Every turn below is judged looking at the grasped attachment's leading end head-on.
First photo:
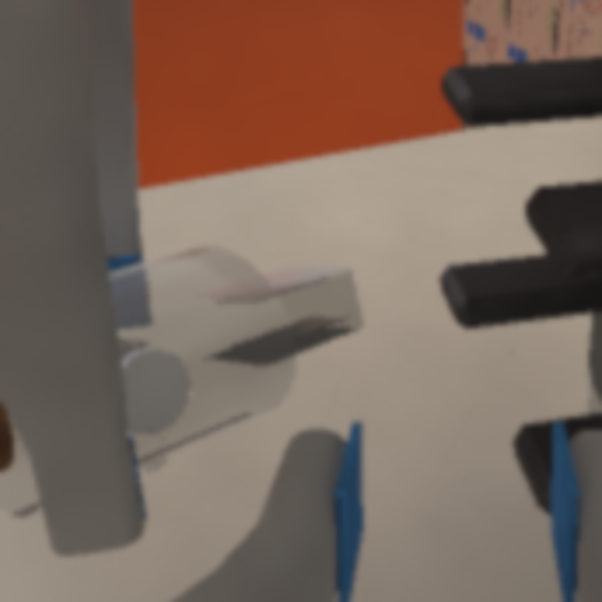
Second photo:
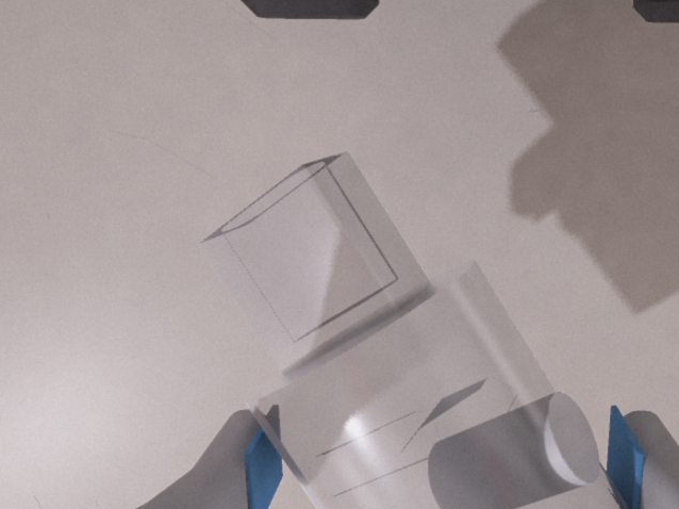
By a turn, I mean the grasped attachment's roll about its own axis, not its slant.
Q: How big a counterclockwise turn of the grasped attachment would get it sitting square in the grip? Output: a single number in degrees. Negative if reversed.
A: 25
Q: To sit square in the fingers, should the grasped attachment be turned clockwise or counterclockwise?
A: Counterclockwise
